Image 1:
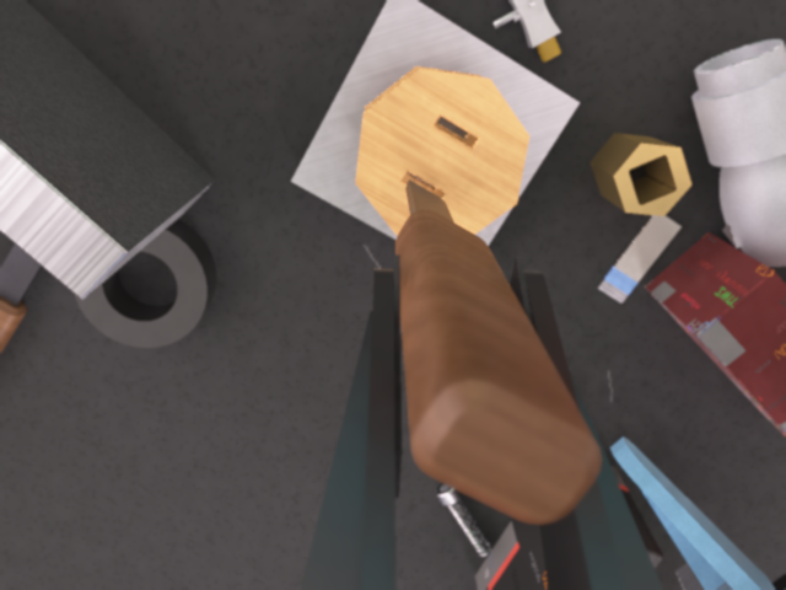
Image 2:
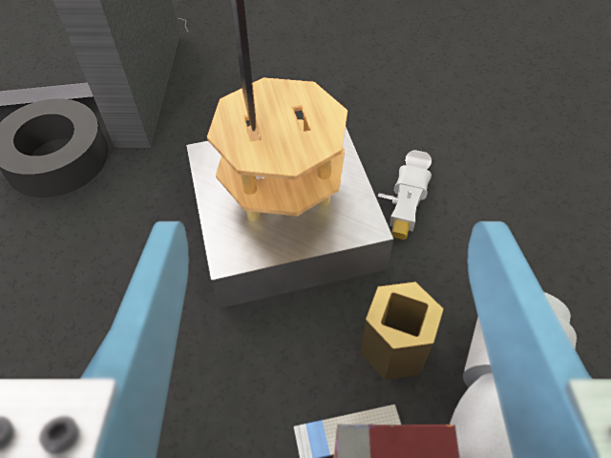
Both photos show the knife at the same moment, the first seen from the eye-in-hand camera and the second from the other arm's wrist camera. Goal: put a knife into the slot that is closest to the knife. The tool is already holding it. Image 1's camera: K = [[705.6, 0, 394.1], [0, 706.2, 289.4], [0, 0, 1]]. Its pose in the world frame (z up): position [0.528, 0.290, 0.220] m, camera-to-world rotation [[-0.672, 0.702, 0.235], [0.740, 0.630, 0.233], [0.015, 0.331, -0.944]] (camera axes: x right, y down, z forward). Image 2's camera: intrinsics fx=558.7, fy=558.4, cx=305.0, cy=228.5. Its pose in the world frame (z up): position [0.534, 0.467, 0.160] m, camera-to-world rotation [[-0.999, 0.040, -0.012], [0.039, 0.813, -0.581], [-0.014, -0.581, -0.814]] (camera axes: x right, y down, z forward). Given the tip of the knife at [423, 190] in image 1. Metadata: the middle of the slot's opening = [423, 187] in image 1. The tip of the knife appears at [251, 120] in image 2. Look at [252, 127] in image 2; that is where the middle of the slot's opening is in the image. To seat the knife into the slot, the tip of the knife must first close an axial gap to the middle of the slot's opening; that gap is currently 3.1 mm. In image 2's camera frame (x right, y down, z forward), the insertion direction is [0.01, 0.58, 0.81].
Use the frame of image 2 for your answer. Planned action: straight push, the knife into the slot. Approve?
Yes. It's lined up and straight, so slide it straight in.
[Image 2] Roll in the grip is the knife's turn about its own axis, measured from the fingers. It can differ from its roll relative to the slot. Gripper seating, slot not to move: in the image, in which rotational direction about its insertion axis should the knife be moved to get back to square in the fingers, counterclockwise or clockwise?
Counterclockwise
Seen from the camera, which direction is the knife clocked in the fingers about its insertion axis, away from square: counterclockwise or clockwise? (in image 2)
clockwise
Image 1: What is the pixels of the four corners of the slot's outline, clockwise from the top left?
[408, 172], [445, 193], [439, 203], [402, 181]
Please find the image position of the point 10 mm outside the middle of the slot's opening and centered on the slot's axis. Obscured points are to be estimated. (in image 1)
[425, 194]
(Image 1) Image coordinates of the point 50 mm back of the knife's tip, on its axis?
[437, 234]
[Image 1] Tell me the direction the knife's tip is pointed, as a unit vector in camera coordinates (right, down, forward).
[-0.02, -0.32, 0.95]
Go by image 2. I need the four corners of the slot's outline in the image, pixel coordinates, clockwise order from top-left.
[244, 116], [253, 114], [260, 139], [251, 140]
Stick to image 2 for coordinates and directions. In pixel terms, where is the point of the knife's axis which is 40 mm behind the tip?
[239, 17]
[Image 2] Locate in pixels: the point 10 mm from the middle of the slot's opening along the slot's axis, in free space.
[249, 105]
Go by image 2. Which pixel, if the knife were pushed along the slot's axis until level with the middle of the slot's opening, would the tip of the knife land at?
[251, 127]
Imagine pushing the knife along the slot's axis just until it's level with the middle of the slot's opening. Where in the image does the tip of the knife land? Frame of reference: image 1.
[423, 187]
